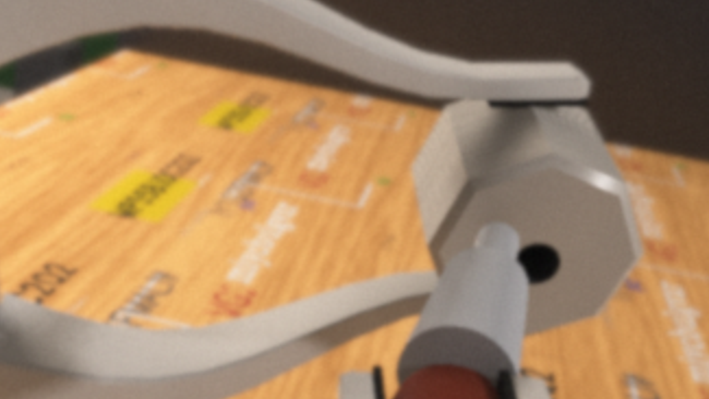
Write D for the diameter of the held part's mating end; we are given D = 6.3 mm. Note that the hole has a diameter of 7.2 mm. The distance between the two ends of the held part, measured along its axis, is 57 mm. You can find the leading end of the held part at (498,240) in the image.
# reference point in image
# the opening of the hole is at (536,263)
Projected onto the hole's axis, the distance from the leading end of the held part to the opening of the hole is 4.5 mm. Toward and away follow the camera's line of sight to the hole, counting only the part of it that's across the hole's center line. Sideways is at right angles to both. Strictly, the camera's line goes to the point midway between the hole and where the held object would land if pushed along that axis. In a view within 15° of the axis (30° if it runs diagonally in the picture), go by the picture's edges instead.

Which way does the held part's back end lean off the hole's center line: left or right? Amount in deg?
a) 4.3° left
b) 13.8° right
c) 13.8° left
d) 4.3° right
c
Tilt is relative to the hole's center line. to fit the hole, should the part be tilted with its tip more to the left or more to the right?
left
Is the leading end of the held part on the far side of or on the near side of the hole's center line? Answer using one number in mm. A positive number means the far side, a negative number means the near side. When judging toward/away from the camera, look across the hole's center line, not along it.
-9
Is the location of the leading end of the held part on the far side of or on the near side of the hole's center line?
Near side
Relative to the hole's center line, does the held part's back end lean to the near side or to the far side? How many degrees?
Near side, 10.3°
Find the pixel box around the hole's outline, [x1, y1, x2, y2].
[512, 244, 559, 283]
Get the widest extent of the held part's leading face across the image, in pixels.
43 px
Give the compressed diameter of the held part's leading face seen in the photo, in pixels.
38 px
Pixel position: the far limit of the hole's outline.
(541,282)
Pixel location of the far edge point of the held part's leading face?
(503,259)
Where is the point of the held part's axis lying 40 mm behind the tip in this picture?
(455,382)
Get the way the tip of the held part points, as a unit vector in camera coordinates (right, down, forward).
[0.29, -0.41, 0.87]
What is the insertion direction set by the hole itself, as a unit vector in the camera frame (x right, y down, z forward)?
[0.01, -0.49, 0.87]
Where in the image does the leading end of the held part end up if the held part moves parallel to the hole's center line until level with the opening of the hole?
(493,225)
